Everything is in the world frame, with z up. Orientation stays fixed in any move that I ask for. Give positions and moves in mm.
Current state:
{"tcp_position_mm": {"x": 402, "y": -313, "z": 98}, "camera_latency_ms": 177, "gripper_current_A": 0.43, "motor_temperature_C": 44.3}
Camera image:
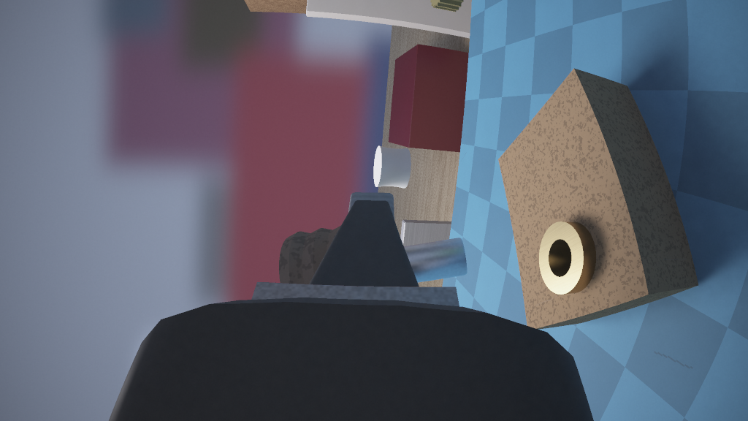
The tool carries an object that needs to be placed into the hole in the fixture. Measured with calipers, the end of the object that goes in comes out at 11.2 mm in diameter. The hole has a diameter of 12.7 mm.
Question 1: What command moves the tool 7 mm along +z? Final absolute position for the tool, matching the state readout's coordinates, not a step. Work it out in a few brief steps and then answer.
Now at {"x": 402, "y": -313, "z": 98}
Move by {"x": 0, "y": 0, "z": 7}
x: 402 + 0 = 402
y: -313 + 0 = -313
z: 98 + 7 = 105
=> {"x": 402, "y": -313, "z": 105}
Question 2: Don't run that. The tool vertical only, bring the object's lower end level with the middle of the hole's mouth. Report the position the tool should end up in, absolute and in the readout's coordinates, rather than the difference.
{"x": 402, "y": -313, "z": 61}
